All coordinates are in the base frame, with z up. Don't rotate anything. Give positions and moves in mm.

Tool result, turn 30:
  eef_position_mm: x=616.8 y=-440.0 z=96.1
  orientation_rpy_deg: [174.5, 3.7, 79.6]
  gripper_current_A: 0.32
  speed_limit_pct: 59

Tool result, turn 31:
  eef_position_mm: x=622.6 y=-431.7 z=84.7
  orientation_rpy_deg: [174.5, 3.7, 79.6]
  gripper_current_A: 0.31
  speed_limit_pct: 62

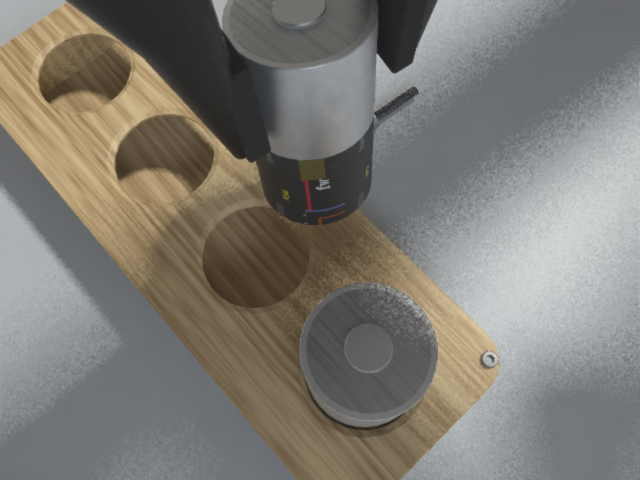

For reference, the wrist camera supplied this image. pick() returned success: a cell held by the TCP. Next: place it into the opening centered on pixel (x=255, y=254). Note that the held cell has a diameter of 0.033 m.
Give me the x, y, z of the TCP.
x=622.6 y=-431.7 z=84.7
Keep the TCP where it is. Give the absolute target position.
x=622.6 y=-431.7 z=84.7
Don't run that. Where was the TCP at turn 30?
x=616.8 y=-440.0 z=96.1
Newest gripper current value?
0.31 A
